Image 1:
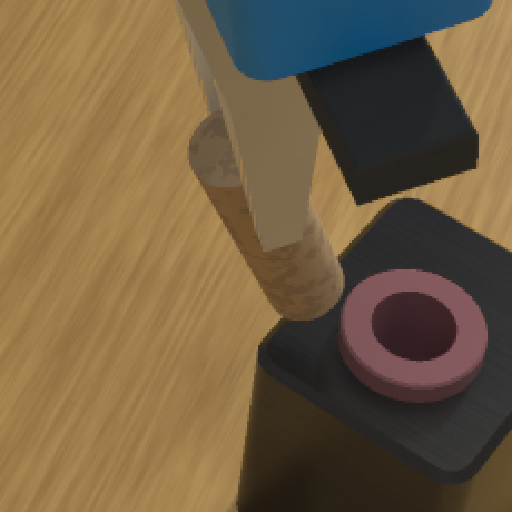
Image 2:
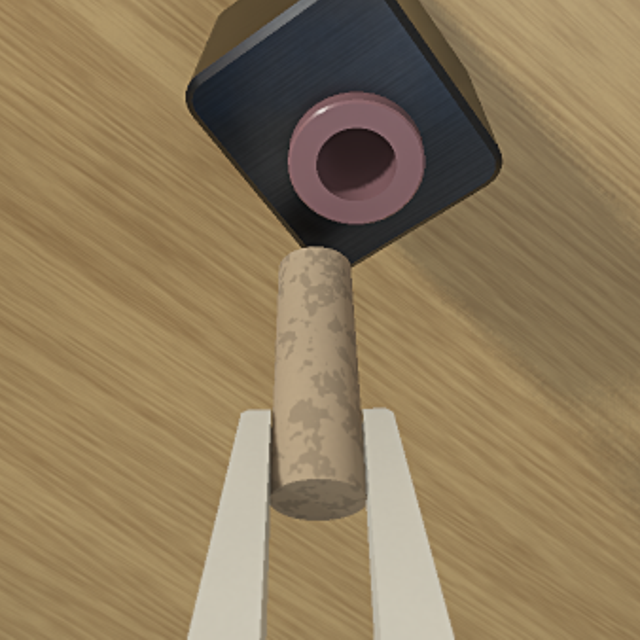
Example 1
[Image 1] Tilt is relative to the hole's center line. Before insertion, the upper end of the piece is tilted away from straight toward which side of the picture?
Left
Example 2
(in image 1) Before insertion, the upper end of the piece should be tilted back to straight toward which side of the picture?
Right
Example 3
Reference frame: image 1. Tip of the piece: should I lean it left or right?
Left.
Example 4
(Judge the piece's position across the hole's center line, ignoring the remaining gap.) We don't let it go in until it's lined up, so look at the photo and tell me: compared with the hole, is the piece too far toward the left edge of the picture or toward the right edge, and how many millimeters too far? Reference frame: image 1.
Toward the left edge, 16.4 mm
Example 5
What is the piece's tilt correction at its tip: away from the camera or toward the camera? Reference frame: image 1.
The tip needs 12° toward the camera.
